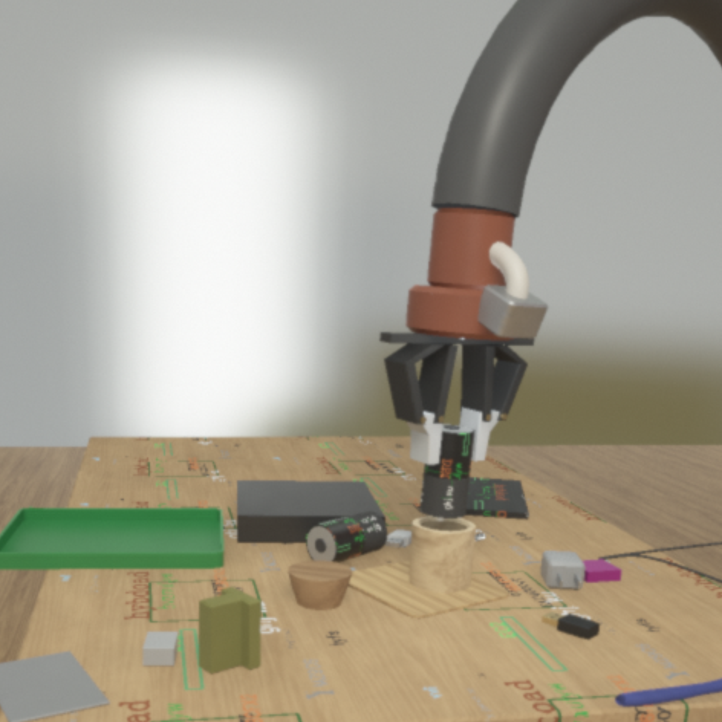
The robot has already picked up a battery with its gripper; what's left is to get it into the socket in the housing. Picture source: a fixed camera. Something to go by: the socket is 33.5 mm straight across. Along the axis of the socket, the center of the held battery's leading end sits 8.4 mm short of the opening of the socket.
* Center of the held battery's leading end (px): [442, 512]
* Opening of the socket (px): [444, 523]
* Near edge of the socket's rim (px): [443, 530]
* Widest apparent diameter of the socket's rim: 47 px
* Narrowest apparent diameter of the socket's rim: 12 px
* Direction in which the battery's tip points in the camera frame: [-0.07, 0.96, 0.29]
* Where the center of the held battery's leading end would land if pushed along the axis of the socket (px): [441, 523]
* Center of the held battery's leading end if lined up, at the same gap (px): [444, 512]
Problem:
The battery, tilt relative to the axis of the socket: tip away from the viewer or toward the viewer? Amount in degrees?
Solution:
0 deg
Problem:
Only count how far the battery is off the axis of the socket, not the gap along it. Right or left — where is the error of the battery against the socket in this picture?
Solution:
Left
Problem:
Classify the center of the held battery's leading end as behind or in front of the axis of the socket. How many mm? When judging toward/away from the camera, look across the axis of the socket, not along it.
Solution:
Hard to tell from this view: probably between 14.0 mm in front and 4.0 mm behind. A closer look or another angle would help.
